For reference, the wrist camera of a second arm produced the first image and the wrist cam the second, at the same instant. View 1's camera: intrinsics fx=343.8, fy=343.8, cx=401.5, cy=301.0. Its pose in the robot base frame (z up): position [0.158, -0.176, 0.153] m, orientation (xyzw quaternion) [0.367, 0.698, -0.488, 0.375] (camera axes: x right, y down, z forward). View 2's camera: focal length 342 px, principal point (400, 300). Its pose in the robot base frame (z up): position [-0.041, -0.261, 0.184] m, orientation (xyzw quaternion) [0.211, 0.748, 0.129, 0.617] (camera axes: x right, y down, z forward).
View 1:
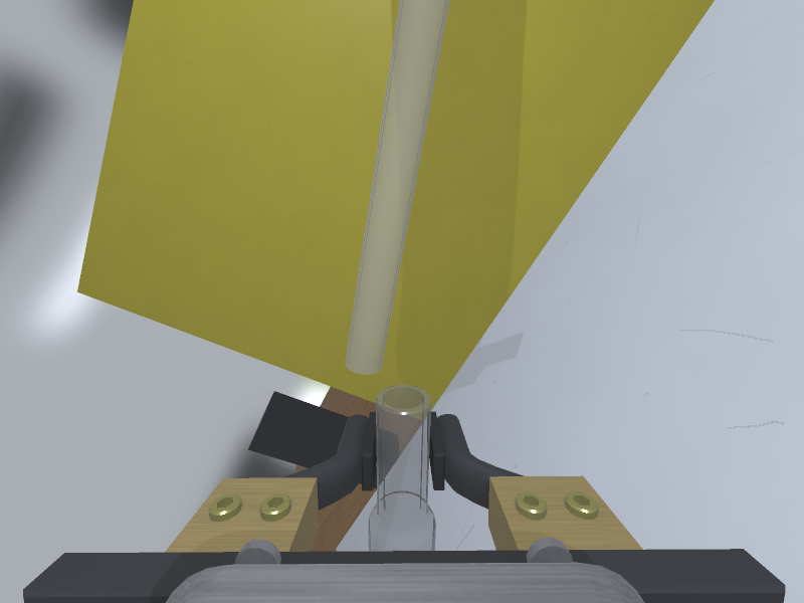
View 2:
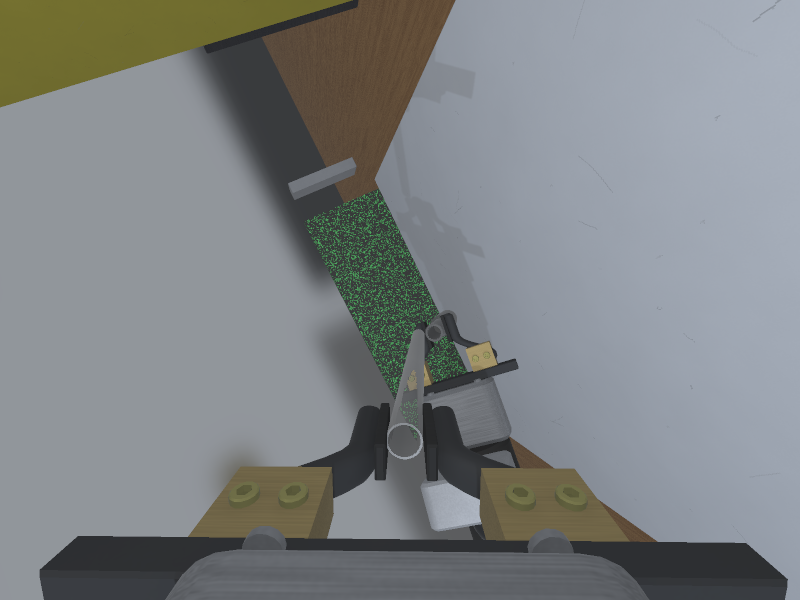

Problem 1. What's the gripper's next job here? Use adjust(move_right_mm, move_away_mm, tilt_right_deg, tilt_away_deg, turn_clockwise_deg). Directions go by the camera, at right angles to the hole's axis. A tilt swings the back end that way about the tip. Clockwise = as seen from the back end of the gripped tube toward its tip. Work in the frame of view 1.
adjust(9.2, -3.0, -10, 3, 0)
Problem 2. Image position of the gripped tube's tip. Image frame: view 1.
(363, 365)
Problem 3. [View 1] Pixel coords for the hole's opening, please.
(403, 397)
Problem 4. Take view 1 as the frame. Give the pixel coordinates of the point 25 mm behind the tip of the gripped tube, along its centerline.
(381, 260)
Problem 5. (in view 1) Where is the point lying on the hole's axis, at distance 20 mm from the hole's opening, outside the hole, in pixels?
(404, 314)
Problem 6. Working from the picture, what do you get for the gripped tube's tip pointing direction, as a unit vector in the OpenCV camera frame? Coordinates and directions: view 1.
[-0.18, 0.94, 0.30]
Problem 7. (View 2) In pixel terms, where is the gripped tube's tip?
(418, 335)
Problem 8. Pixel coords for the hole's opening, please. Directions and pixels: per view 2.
(434, 332)
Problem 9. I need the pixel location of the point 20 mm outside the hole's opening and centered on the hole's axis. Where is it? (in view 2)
(429, 337)
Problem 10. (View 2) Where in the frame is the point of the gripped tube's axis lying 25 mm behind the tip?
(417, 341)
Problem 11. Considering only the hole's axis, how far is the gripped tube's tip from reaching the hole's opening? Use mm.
6.8 mm
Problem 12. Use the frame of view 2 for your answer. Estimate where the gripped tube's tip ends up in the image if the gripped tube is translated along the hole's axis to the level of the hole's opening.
(420, 333)
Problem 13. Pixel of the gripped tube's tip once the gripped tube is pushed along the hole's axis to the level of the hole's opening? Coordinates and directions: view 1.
(363, 391)
